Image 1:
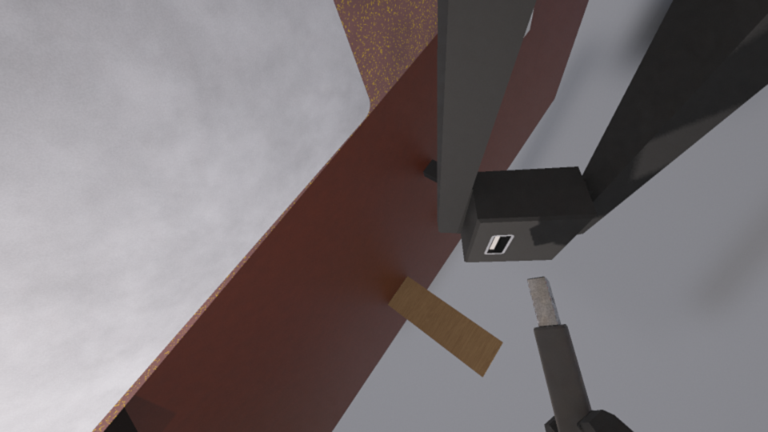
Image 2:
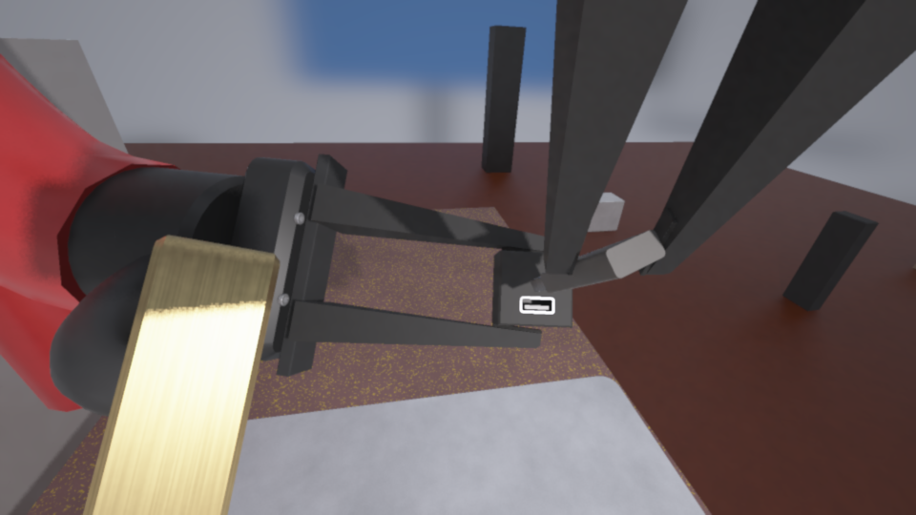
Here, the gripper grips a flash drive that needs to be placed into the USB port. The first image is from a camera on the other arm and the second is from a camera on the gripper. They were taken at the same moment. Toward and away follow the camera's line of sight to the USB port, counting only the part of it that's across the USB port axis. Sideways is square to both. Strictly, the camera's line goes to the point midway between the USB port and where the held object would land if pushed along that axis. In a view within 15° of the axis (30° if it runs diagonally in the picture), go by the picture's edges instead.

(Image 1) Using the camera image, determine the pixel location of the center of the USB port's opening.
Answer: [498, 245]
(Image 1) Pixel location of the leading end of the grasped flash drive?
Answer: [538, 279]
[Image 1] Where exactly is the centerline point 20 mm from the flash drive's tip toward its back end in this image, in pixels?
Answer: [559, 359]
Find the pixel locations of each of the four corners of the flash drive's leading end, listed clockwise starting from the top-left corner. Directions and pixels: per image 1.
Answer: [526, 278], [545, 276], [548, 280], [532, 283]
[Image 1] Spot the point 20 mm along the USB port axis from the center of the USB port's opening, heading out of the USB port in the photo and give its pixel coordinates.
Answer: [511, 314]
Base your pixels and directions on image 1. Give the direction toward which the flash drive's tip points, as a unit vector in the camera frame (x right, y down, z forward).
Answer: [-0.09, -0.93, 0.37]
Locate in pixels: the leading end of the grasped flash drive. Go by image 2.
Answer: [545, 280]
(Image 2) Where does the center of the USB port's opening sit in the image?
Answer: [537, 305]
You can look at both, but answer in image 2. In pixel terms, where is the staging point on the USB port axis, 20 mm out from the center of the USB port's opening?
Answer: [554, 305]
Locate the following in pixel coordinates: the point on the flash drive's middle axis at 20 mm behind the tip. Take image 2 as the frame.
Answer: [575, 271]
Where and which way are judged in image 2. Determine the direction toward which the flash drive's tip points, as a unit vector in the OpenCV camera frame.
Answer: [-0.24, 0.19, 0.95]
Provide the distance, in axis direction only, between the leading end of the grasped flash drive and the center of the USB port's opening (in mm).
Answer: 10.9 mm
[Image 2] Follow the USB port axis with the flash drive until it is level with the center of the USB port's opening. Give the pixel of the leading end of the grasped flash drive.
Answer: [537, 282]
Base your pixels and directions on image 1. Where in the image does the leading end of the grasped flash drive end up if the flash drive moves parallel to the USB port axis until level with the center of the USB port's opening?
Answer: [529, 243]
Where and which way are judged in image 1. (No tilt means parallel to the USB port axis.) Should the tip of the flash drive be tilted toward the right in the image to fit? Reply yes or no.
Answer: yes
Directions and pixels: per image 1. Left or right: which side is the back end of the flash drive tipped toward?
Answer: Right
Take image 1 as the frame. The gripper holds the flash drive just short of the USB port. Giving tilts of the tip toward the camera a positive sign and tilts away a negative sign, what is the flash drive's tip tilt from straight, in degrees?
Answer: +10°
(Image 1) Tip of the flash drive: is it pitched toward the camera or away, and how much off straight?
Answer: Toward, 10°
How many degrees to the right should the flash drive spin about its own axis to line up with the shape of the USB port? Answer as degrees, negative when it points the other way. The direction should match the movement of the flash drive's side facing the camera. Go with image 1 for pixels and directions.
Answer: 26
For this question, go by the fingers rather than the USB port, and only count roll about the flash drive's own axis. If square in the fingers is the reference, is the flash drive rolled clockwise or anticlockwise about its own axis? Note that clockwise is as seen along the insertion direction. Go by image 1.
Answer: Anticlockwise
